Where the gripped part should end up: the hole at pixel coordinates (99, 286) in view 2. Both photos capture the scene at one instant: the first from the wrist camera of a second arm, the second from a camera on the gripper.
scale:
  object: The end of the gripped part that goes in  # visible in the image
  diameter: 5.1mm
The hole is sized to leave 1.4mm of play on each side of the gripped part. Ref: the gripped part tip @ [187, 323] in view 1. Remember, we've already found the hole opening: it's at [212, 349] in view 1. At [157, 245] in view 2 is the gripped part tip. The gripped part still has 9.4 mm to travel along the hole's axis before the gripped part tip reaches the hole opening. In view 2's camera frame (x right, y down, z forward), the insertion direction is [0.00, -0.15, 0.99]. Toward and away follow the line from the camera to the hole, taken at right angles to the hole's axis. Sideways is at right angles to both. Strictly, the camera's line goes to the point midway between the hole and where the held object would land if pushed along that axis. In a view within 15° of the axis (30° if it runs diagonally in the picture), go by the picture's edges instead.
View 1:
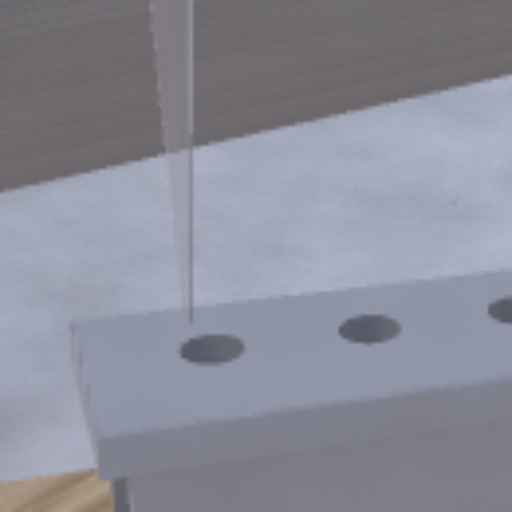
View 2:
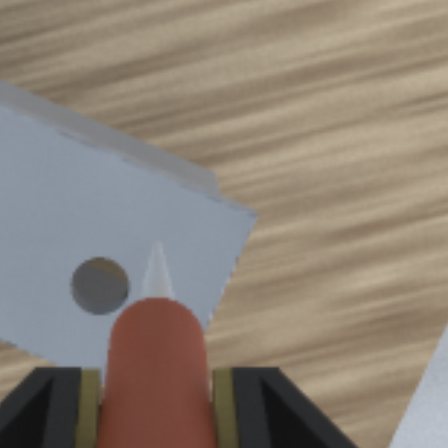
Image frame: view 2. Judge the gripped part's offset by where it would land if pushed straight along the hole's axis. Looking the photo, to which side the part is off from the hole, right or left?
Right
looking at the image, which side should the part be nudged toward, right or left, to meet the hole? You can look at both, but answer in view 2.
left
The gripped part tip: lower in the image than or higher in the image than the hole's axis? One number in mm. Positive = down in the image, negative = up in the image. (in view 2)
-7.2
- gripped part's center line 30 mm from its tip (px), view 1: [175, 91]
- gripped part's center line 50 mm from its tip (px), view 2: [156, 345]
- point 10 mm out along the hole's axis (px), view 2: [97, 302]
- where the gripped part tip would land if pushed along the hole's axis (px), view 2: [157, 232]
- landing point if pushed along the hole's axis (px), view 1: [190, 391]
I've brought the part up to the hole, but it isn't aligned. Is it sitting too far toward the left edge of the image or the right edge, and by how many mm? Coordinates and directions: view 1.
The left edge, 2.7 mm
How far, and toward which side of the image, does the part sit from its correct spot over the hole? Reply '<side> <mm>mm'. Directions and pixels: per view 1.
left 2.7mm
